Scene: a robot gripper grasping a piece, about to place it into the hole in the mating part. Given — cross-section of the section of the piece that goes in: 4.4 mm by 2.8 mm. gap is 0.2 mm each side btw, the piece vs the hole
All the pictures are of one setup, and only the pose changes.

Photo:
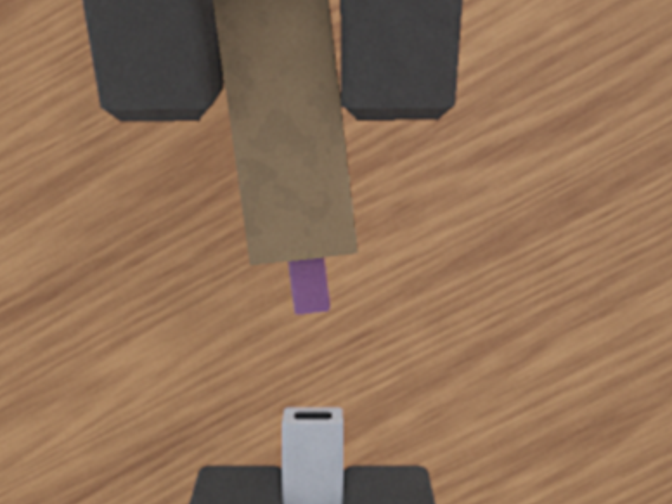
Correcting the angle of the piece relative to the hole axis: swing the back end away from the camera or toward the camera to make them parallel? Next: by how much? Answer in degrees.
Away, 4°
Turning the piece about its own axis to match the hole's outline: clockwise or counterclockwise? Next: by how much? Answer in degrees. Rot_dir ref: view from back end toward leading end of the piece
Counterclockwise, 2°
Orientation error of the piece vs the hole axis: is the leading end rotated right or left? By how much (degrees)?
Right, 7°
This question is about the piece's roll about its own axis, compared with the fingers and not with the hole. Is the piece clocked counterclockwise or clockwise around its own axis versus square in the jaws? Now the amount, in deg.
0°
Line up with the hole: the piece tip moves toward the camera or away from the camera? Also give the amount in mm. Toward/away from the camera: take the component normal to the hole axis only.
Away, 10 mm
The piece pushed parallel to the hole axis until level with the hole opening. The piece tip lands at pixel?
[313, 442]
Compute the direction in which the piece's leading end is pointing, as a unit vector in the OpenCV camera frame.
[0.12, 0.98, 0.15]

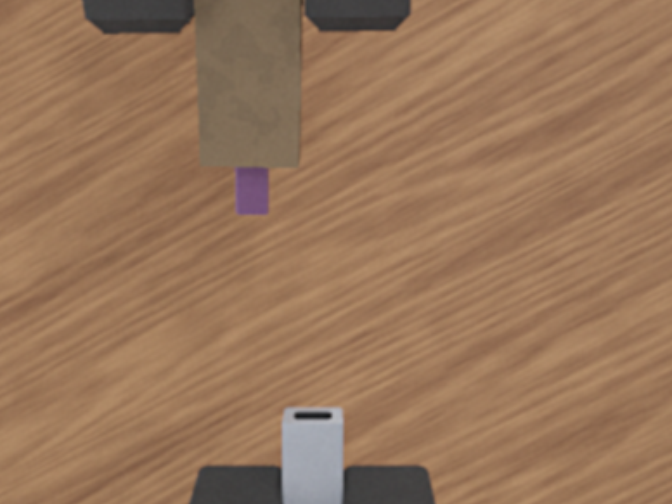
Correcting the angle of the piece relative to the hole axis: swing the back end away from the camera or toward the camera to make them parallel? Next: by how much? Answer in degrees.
Away, 14°
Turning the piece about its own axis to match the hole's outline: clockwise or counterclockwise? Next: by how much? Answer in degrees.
0°
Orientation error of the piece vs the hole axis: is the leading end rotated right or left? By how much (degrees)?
Left, 1°
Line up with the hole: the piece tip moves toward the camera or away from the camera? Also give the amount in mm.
Toward, 1 mm
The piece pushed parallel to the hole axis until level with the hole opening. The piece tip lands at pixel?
[254, 415]
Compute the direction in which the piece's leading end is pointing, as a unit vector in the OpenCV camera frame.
[-0.03, 0.95, 0.32]

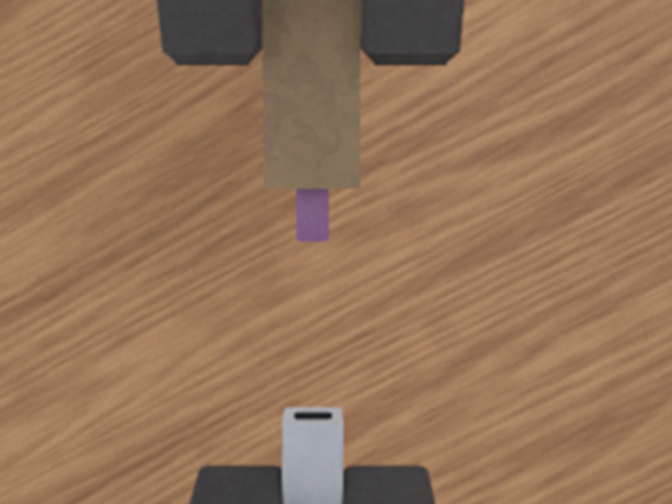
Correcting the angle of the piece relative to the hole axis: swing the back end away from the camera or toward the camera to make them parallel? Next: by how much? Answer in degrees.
0°
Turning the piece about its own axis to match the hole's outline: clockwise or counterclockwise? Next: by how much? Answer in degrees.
0°
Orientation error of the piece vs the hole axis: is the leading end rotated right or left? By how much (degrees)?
0°
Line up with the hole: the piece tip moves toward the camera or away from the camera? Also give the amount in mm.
0 mm
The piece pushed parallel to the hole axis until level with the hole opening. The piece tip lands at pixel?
[312, 415]
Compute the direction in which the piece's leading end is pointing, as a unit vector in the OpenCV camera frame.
[0.00, 1.00, 0.08]

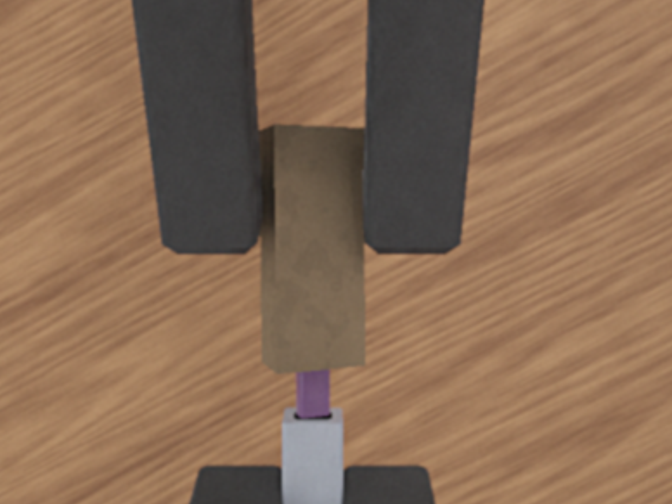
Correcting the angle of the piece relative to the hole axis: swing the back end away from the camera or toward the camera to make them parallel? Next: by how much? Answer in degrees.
Toward, 1°
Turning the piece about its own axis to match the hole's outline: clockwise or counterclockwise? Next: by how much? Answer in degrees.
Clockwise, 21°
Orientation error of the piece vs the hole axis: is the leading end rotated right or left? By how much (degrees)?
0°
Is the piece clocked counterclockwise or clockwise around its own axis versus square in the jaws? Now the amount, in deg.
Counterclockwise, 21°
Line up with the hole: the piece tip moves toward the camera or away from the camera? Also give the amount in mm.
0 mm
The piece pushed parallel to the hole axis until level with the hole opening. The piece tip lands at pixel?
[313, 415]
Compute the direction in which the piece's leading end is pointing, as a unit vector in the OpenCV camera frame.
[0.01, 1.00, 0.05]

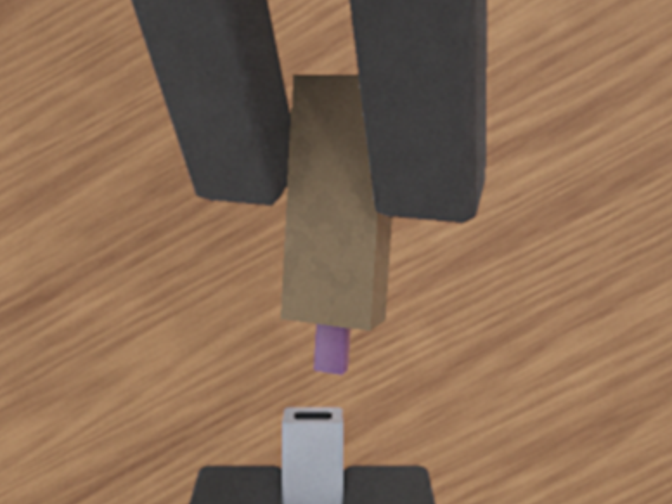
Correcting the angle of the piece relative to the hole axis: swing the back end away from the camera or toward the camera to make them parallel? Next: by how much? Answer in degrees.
Away, 1°
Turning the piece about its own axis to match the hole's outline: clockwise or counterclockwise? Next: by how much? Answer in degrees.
Counterclockwise, 20°
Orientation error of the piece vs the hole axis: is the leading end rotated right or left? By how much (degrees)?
Left, 3°
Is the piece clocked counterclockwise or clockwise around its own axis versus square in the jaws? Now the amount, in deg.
Clockwise, 1°
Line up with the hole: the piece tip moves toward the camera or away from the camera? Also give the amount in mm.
Away, 1 mm
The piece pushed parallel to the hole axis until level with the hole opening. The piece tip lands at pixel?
[330, 417]
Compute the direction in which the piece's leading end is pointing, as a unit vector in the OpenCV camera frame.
[-0.06, 0.99, 0.09]

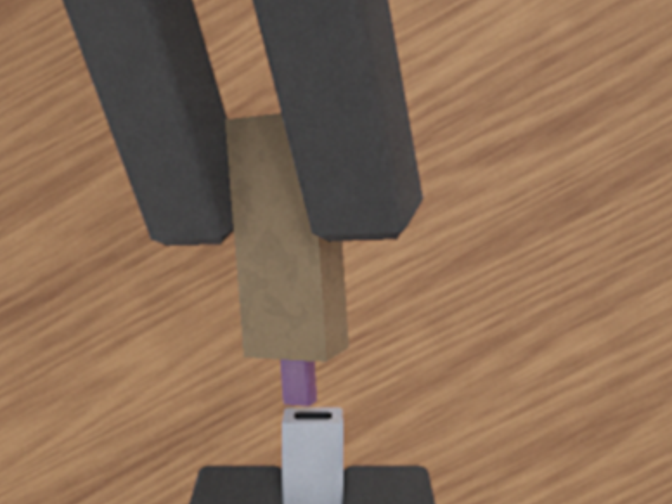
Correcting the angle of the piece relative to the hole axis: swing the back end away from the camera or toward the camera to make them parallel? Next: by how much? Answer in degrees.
0°
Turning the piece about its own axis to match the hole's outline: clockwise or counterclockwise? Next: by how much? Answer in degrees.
Counterclockwise, 24°
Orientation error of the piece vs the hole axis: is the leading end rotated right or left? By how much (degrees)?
Right, 4°
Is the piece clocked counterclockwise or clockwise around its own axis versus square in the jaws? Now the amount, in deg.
0°
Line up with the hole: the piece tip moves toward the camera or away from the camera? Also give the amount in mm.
0 mm
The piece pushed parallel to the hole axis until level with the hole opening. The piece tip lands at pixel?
[300, 415]
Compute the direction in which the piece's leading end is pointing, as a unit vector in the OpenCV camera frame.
[0.06, 0.99, 0.08]

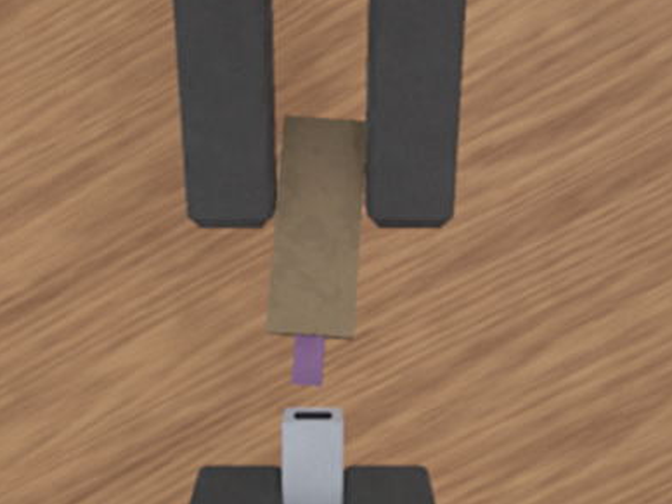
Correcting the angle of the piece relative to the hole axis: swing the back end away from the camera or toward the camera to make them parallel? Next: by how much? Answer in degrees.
Toward, 16°
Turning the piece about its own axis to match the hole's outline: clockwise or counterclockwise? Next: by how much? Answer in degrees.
0°
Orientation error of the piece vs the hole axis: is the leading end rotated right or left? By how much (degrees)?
Left, 4°
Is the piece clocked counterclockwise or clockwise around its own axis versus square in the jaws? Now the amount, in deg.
Counterclockwise, 1°
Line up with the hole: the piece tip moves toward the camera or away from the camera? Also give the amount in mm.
Toward, 4 mm
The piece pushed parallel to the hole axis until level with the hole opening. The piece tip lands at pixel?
[306, 406]
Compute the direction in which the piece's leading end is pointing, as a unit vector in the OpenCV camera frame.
[-0.07, 0.98, -0.20]

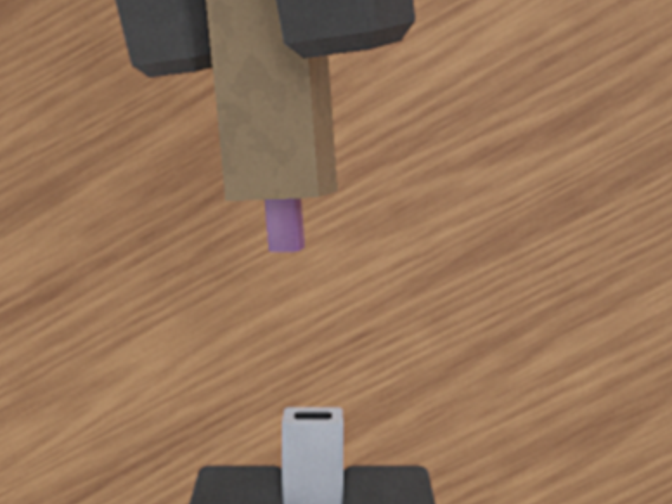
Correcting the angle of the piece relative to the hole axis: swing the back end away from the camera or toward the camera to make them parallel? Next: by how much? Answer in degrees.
Away, 4°
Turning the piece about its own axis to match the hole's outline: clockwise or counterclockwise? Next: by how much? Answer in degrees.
Counterclockwise, 19°
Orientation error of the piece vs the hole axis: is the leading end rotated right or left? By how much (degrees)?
Right, 4°
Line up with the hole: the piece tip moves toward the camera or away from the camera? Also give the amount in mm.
Away, 4 mm
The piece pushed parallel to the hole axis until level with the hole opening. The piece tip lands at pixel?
[287, 425]
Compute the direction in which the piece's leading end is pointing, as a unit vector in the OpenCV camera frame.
[0.07, 0.99, 0.15]
